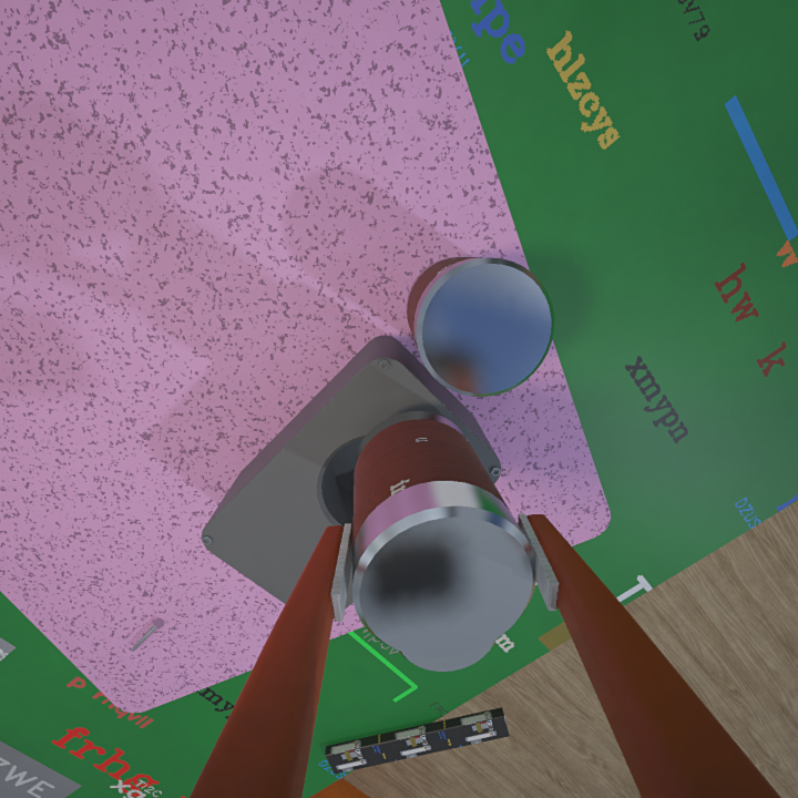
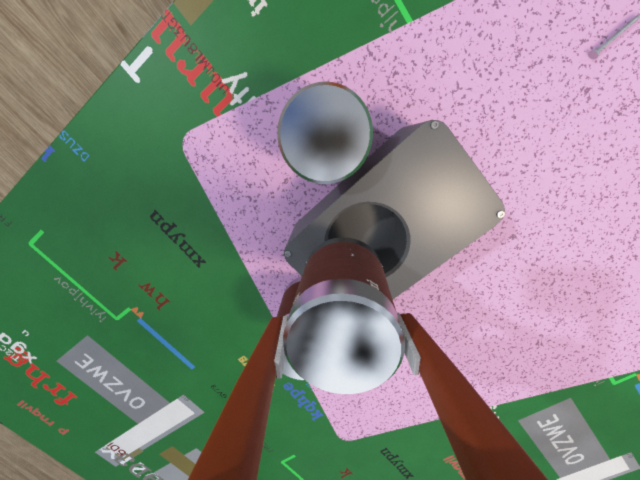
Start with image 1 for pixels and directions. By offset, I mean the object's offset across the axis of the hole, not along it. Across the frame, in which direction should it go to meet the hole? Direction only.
left

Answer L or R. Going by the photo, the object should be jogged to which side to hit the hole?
L

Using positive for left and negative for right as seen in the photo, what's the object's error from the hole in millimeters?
-16.4 mm

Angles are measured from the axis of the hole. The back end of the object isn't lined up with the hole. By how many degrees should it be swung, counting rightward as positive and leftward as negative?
-3.1°

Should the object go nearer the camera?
No

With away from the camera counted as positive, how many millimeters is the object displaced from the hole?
-17.4 mm
